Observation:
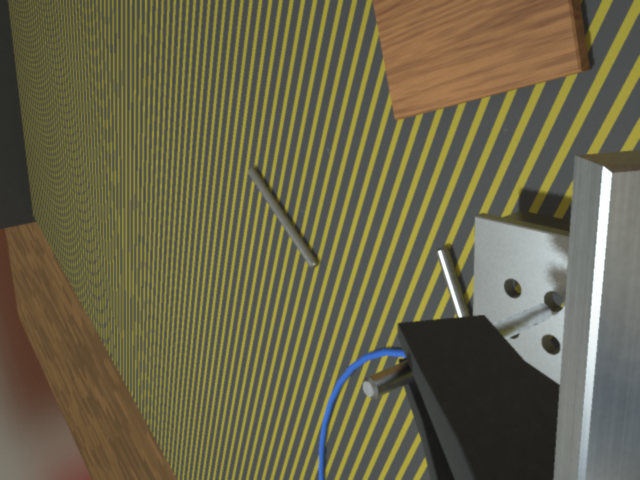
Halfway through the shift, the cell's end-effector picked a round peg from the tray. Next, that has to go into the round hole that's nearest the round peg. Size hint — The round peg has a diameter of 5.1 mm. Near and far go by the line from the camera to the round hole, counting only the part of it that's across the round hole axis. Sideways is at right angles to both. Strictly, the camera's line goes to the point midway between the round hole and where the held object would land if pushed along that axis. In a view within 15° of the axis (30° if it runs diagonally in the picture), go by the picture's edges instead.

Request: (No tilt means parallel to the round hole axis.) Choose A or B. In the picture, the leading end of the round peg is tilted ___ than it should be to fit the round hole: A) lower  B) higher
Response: A
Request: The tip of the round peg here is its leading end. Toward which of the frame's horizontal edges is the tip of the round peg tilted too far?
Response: Toward the bottom edge
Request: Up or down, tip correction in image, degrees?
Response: Up 2°
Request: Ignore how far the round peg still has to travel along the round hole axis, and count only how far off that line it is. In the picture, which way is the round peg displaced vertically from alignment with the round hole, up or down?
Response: Down
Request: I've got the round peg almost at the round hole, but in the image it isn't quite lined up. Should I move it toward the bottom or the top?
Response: top
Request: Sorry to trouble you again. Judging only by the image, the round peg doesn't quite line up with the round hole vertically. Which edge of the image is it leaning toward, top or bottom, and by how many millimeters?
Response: Bottom, 1.3 mm
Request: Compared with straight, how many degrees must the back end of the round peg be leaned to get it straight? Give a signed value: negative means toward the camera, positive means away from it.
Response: +2°
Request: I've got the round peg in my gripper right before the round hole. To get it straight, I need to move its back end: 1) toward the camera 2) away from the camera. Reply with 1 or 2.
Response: 2
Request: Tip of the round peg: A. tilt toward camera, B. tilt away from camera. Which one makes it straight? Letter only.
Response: A
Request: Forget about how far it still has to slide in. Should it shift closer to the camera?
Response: Yes
